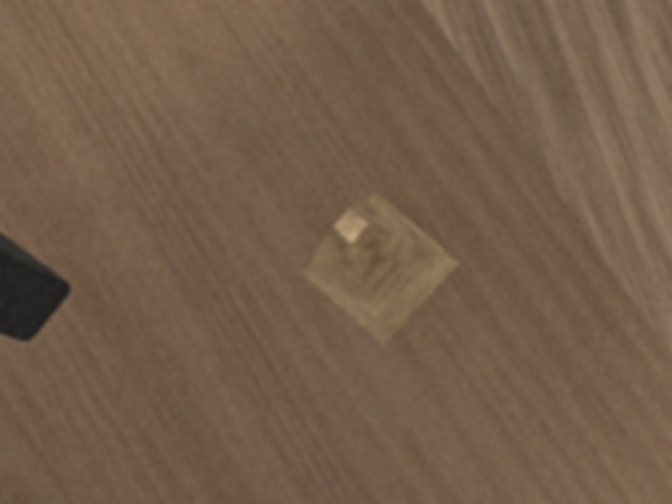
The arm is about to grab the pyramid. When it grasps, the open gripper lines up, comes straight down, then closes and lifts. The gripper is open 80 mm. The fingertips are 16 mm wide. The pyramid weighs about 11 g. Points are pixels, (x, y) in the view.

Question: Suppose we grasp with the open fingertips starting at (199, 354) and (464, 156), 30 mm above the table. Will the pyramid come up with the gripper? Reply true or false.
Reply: true
